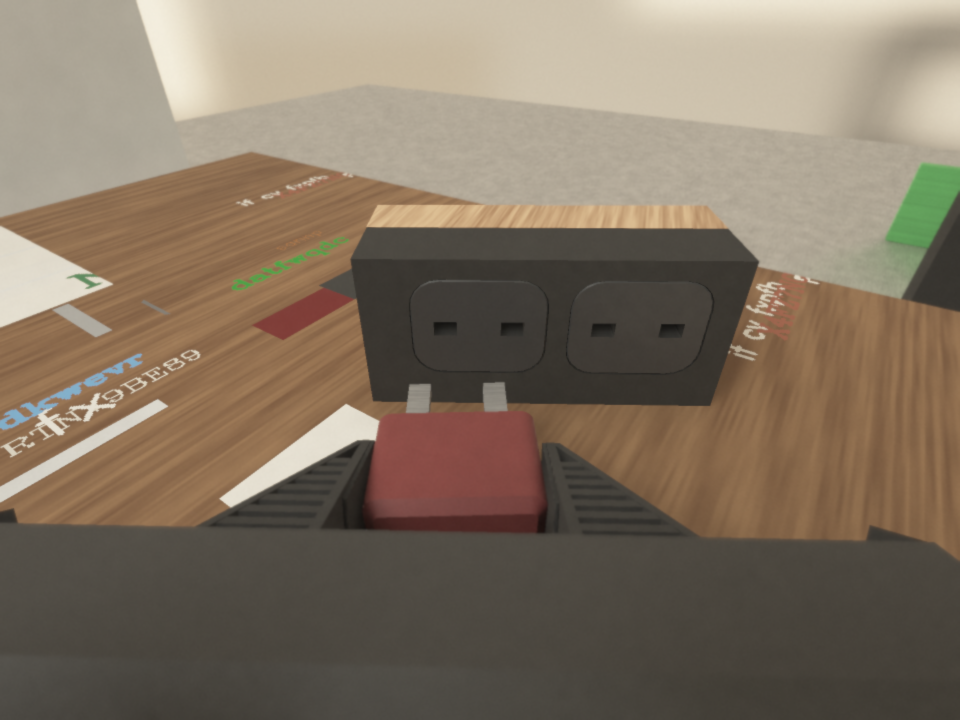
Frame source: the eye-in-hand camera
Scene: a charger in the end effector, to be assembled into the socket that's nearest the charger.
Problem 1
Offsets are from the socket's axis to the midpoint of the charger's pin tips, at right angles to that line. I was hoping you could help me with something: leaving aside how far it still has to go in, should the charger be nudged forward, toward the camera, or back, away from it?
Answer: forward
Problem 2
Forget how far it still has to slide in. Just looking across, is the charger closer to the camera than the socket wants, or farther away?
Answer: farther away
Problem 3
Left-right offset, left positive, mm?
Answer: 6 mm
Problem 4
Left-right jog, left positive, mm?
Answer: -6 mm
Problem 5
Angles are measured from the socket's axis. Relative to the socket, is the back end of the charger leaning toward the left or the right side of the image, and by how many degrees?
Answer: Toward the right side, 3 degrees
